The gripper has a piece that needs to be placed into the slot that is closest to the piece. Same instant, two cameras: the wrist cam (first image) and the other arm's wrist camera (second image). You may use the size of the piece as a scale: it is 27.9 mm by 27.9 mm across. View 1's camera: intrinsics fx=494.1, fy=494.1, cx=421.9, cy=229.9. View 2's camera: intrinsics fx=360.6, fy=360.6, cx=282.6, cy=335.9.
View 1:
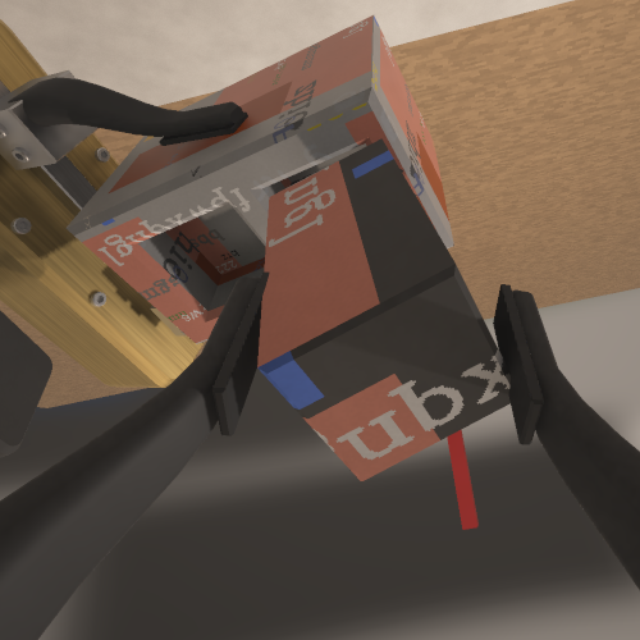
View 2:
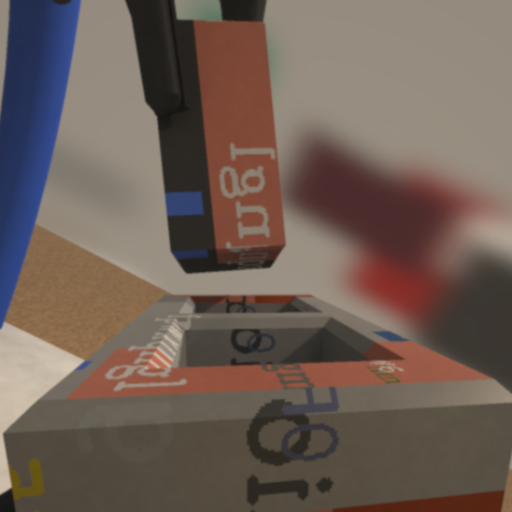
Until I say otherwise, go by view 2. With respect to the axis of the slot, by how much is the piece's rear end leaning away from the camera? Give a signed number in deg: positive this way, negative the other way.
12.5
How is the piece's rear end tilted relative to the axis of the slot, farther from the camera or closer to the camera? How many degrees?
12.5 degrees farther
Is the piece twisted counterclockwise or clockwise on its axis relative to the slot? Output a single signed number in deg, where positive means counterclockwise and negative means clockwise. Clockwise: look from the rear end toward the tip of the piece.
-0.9
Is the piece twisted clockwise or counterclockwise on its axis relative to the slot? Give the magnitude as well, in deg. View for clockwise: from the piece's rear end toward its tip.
0.9 degrees clockwise
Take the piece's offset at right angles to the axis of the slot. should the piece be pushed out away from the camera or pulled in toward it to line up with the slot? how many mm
pulled in toward the camera, 6.5 mm
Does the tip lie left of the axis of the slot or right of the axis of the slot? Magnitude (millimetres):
4.8 mm left
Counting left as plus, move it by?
-4.8 mm
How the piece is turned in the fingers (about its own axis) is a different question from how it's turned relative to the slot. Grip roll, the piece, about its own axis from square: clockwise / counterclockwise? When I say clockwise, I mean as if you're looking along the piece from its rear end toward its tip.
counterclockwise
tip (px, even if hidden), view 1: (354, 215)
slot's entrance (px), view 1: (341, 214)
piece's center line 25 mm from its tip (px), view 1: (370, 270)
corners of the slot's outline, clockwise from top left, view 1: (260, 192), (365, 147), (414, 234), (321, 271)
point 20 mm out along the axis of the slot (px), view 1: (335, 264)
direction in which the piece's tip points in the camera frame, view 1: [-0.24, -0.45, 0.86]
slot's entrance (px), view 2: (247, 303)
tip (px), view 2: (229, 262)
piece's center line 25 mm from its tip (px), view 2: (220, 173)
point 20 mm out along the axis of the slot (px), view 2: (247, 226)
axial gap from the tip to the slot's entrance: 10.4 mm
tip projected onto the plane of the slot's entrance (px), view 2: (230, 299)
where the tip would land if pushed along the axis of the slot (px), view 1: (356, 191)
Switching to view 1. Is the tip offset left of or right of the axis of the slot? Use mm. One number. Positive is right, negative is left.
3.3
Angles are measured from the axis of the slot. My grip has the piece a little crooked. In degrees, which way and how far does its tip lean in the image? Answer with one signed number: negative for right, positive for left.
8.3°
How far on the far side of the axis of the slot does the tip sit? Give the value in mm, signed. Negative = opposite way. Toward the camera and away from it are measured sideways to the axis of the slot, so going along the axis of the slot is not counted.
-7.4
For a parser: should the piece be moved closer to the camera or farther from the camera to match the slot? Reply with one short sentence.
It should be moved farther from the camera.
